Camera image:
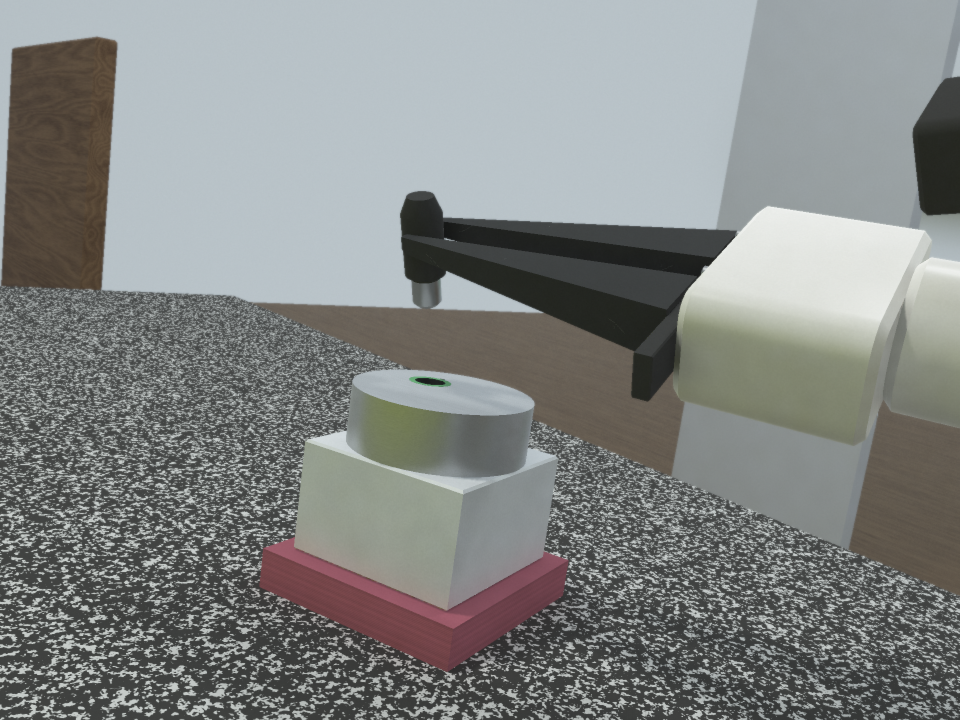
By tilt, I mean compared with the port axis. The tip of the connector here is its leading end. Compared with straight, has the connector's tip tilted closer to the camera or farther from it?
Farther from the camera.

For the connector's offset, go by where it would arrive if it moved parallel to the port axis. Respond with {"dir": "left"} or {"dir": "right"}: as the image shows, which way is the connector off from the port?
{"dir": "left"}

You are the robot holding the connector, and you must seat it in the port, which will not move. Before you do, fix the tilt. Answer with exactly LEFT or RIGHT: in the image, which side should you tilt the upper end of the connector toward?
RIGHT

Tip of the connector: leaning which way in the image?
Right

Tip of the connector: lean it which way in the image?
Left
